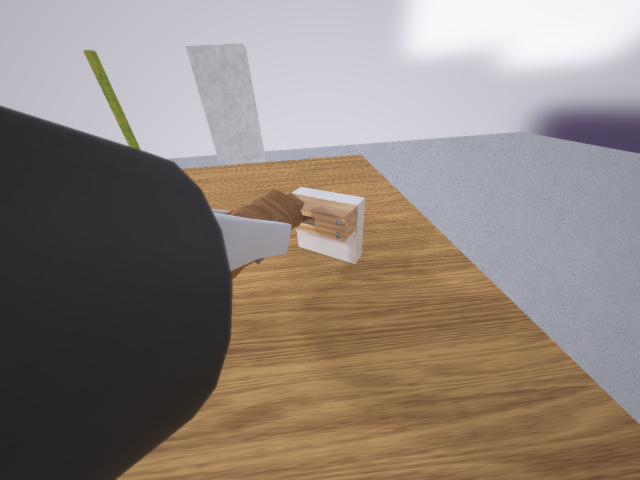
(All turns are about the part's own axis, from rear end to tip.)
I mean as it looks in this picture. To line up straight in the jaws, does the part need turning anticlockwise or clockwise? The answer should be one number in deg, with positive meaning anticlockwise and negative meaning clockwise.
26
